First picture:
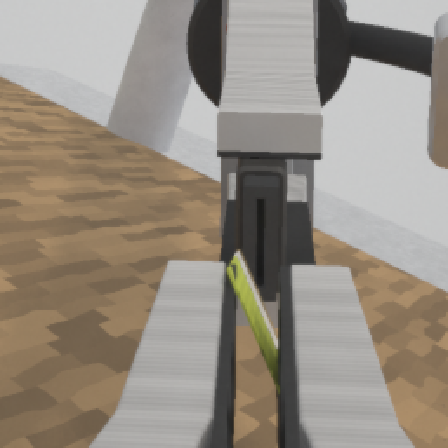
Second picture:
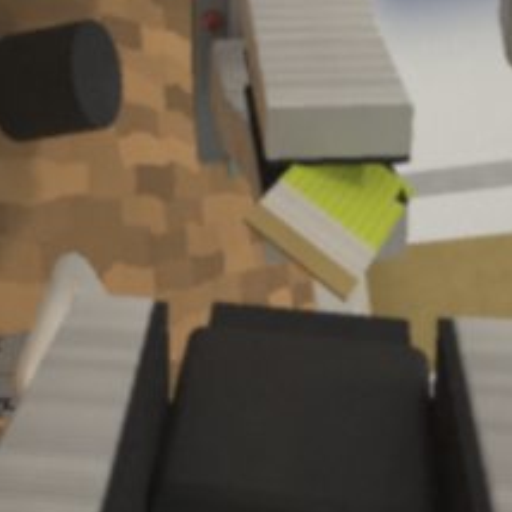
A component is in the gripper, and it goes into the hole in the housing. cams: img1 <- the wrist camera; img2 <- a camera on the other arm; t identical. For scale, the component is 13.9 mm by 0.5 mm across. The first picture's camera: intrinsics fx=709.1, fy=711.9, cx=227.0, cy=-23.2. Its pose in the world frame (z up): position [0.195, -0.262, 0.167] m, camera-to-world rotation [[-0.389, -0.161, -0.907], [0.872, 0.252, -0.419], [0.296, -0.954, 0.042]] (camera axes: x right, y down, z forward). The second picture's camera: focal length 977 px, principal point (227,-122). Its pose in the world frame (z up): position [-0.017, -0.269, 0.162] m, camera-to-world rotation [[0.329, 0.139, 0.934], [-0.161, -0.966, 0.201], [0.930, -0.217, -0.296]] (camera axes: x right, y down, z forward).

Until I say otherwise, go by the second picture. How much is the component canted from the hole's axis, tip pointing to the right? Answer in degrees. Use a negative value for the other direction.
-19.2

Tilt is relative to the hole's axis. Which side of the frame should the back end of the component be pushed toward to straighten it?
Left

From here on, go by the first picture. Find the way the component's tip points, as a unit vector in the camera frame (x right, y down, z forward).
[0.06, 0.28, 0.96]

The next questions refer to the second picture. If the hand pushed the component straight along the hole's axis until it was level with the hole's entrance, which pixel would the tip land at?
(284,333)

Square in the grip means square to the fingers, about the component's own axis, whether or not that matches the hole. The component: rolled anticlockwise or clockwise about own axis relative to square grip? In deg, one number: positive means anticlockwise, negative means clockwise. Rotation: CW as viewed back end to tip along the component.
26.1

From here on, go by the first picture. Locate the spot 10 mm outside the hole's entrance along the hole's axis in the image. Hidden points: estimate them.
(259,272)

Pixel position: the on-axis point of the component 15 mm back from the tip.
(256,313)

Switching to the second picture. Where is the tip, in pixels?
(293,259)

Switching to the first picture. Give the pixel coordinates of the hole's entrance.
(260,243)

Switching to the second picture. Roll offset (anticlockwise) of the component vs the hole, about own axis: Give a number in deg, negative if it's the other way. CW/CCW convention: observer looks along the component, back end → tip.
26.5

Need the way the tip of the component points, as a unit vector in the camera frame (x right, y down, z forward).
[-0.46, 0.18, -0.87]

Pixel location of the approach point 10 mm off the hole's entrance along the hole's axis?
(314,273)

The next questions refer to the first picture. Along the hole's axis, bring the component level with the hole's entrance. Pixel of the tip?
(259,258)

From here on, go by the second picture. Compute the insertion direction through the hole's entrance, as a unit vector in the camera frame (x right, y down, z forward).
[-0.14, 0.22, -0.97]

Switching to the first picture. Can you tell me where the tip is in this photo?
(258,295)

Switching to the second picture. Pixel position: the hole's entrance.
(309,335)

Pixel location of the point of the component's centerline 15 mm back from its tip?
(341,196)
